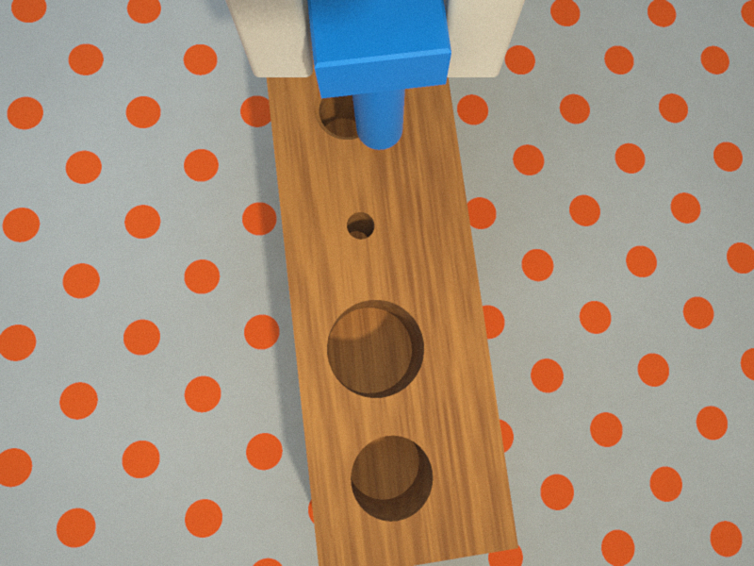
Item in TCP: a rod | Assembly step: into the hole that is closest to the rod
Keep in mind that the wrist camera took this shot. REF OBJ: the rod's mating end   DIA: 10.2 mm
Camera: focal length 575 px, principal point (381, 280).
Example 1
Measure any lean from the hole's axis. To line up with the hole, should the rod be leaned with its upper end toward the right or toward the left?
Its upper end should be leaned toward the right.
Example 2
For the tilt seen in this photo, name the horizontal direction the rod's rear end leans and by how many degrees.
Left, 6°
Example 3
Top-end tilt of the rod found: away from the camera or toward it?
The top end is tilted 2° away from the camera.
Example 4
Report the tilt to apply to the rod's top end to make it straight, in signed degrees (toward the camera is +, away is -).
+2°
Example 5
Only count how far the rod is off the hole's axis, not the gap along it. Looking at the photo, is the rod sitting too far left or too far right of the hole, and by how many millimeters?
Too far right, 7.9 mm
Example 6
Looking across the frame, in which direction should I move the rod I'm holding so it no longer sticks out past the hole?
To the left.
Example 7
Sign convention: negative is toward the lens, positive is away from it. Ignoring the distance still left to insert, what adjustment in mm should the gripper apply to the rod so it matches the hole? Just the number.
4.3
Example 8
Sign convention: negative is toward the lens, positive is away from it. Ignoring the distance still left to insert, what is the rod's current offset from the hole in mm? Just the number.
-4.3
